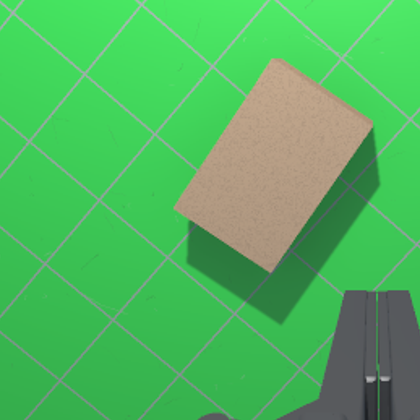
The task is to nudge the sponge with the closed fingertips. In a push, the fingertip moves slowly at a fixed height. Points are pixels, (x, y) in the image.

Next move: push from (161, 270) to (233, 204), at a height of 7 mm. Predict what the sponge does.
It slides along with almost no turn.
